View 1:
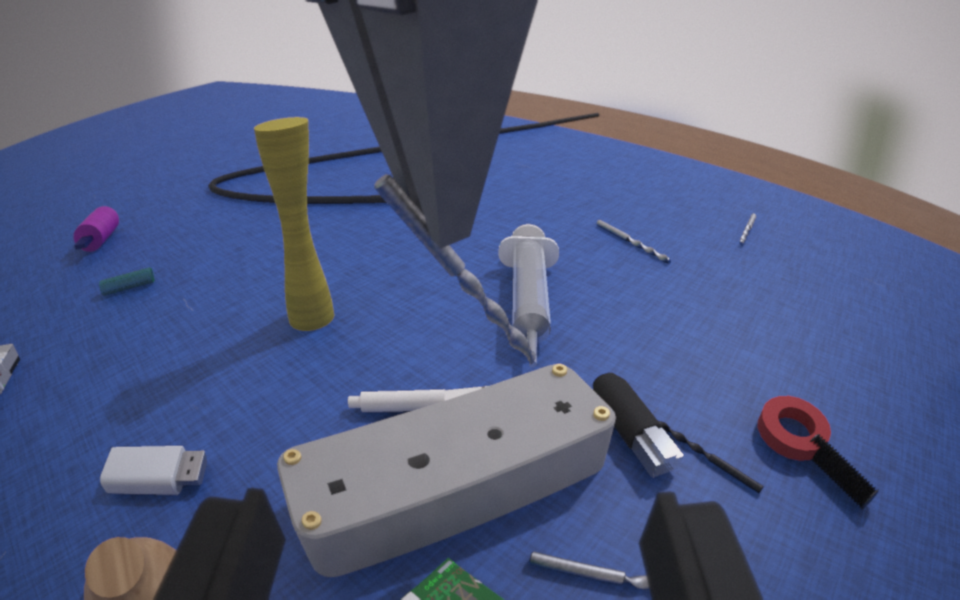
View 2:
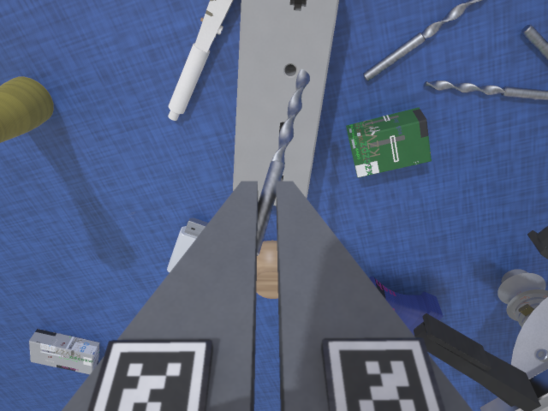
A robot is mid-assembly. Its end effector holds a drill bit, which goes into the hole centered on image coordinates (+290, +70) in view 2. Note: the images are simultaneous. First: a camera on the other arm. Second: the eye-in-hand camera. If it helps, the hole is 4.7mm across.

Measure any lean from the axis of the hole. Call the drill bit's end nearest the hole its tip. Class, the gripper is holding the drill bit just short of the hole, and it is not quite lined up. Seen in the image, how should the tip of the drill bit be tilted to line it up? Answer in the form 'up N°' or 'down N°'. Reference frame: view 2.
down 32°
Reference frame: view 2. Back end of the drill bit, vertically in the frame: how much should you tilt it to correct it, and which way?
32°, up
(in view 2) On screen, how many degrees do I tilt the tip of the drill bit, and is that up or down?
32°, down
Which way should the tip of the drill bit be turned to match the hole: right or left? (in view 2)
Left
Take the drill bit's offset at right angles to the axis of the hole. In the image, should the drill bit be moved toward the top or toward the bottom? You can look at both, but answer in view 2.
Bottom
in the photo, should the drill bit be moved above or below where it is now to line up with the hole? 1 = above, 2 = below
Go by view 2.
2
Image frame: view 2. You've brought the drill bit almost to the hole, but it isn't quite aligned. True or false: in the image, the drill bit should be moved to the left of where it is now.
True
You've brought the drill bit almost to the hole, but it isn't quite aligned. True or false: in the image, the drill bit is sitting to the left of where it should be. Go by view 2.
False
